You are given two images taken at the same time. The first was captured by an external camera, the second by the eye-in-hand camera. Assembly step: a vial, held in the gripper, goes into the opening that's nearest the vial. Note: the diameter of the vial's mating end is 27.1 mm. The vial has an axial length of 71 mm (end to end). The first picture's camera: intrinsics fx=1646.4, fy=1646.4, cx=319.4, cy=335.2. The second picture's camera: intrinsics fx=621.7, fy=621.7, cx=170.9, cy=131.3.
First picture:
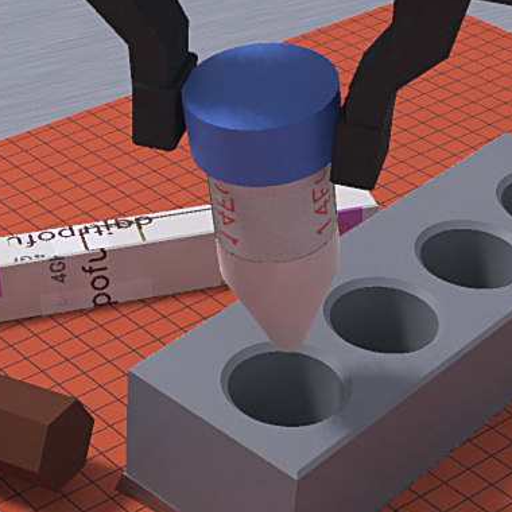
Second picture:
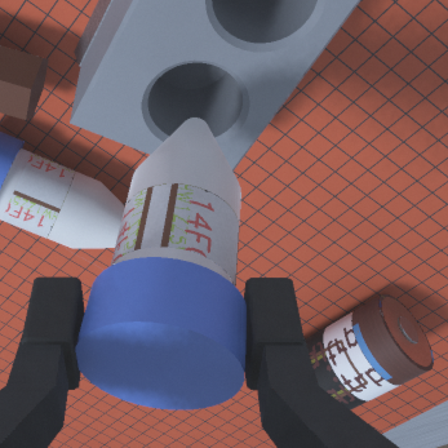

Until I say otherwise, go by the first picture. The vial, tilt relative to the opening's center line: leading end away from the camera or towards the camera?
away
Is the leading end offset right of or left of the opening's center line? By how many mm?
0.3 mm left
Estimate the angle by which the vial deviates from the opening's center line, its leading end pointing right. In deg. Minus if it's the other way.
9
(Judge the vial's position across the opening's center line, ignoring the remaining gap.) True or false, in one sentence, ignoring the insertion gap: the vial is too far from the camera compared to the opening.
True, it is too far from the camera.
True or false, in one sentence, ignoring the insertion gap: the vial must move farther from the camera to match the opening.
False, it must not move farther from the camera.
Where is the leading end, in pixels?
[289, 342]
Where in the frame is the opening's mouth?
[286, 382]
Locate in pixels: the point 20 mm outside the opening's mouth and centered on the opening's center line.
[293, 316]
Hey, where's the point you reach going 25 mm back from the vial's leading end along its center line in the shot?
[279, 259]
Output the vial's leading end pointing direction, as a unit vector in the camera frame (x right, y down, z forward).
[0.07, 0.75, 0.66]
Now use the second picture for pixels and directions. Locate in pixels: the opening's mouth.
[195, 107]
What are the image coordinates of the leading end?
[195, 127]
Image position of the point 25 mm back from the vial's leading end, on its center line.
[185, 193]
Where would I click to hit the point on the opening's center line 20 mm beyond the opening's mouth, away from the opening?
[199, 150]
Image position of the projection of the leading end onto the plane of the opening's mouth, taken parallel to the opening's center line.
[193, 104]
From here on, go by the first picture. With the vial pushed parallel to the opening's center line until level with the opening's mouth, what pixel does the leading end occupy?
[285, 379]
